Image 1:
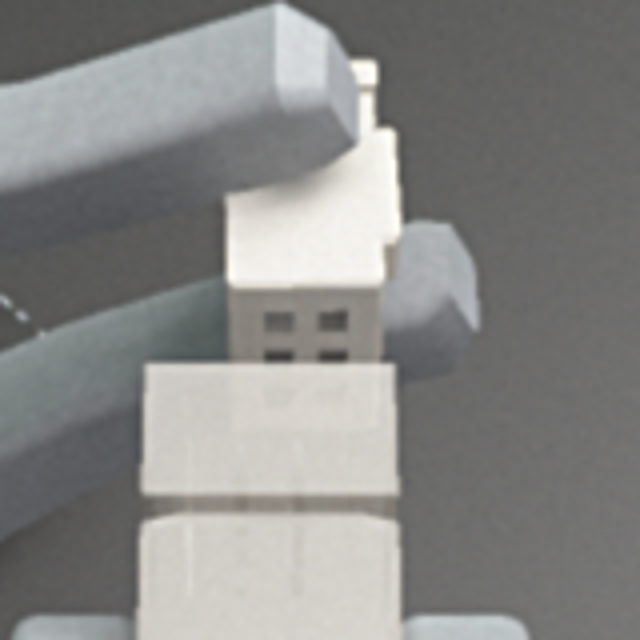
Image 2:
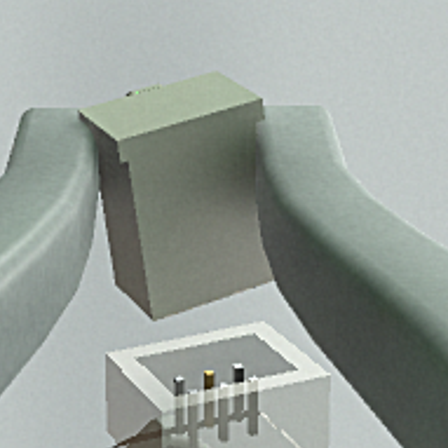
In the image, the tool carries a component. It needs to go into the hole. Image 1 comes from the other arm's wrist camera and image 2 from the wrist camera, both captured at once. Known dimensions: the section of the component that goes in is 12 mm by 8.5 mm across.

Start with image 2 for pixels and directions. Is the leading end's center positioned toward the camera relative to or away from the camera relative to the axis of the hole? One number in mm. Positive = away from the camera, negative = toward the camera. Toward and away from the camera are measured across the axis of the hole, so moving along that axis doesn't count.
+1
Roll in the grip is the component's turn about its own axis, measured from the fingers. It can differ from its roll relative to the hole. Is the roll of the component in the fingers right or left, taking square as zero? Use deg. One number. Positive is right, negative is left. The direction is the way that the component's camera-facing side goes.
+24
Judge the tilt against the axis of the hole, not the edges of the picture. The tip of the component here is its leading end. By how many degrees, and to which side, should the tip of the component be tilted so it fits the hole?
7° to the left
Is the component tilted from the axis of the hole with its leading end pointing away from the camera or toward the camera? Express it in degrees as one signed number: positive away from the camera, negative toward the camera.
+5
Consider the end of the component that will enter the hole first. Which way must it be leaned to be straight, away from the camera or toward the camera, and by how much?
Toward the camera, 5°
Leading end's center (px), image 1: [305, 360]
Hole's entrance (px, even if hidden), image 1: [269, 454]
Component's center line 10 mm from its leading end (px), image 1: [300, 237]
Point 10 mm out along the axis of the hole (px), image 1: [269, 307]
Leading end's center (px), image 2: [194, 284]
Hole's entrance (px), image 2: [216, 363]
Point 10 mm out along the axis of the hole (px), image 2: [216, 260]
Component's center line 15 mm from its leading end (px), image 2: [173, 131]
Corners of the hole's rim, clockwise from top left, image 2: [134, 357], [254, 333], [298, 369], [174, 396]
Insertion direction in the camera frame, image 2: [0.00, 0.95, 0.30]
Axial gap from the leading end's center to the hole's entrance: 7 mm
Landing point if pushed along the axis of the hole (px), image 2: [195, 357]
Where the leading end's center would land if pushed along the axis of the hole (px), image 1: [306, 466]
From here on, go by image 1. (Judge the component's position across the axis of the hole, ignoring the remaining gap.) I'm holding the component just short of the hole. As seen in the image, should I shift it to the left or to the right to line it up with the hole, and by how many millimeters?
To the left, 2 mm
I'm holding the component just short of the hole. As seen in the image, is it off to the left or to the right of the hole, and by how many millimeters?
To the right, 2 mm
